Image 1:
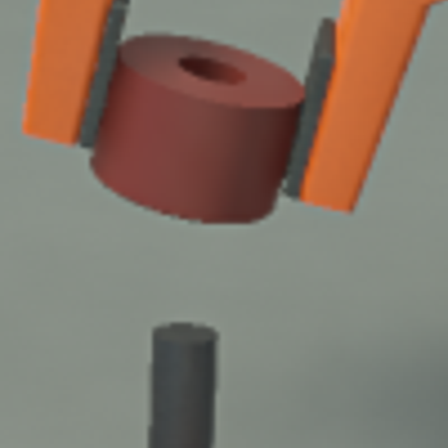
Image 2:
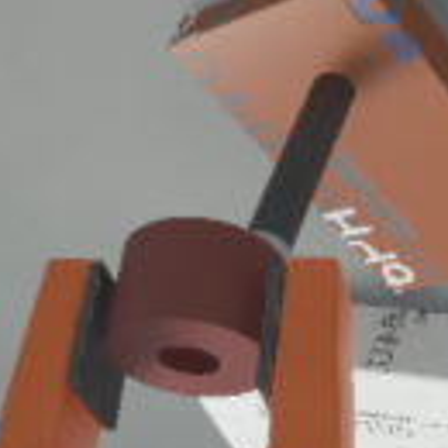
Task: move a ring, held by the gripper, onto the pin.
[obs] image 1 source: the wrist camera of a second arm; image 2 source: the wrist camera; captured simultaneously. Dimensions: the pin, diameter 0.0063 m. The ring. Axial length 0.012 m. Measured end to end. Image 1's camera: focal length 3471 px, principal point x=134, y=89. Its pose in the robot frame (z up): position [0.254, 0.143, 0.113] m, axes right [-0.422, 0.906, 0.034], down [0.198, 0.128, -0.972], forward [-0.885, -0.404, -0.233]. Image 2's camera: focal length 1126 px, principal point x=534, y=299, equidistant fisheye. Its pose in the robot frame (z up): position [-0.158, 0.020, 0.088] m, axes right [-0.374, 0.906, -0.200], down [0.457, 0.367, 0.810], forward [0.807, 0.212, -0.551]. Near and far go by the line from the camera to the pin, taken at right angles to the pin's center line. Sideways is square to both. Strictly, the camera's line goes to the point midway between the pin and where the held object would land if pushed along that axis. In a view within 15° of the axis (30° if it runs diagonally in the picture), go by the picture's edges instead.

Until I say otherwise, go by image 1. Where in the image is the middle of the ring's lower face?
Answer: x=182, y=186
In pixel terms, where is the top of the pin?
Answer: x=185, y=333
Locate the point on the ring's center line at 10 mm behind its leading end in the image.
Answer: x=206, y=92
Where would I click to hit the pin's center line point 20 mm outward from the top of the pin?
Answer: x=193, y=130
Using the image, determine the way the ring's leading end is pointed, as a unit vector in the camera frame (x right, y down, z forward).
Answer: [-0.23, 0.92, 0.31]
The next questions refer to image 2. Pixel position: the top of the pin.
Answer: x=266, y=246
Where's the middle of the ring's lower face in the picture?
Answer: x=205, y=261
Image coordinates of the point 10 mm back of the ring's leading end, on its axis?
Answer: x=192, y=341
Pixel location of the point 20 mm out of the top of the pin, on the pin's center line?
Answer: x=211, y=382
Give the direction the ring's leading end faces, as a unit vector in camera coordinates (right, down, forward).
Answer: [0.00, -0.87, 0.50]
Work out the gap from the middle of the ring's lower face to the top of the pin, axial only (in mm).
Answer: 11.3
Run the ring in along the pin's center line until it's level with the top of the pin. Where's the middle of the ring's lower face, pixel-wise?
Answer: x=239, y=185
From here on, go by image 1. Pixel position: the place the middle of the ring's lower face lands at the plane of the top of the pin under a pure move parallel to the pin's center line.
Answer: x=178, y=296
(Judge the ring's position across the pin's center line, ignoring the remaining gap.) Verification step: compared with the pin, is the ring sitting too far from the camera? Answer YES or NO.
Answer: YES
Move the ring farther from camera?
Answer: No
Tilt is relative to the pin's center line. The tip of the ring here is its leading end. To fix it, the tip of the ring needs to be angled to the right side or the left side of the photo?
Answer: It needs to be angled to the right side.
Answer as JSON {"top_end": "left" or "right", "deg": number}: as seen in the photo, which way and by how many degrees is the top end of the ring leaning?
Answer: {"top_end": "right", "deg": 11}
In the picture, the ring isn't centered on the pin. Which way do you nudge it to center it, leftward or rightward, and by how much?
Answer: Rightward, 0.9 mm
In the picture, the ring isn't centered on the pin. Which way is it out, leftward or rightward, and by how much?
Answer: Leftward, 0.9 mm
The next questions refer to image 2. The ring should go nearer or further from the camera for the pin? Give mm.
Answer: Further, 10.2 mm.
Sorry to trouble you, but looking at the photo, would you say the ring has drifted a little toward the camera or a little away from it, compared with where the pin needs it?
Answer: toward
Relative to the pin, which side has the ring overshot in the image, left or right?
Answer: Left
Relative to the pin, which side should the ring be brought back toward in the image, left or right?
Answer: Right
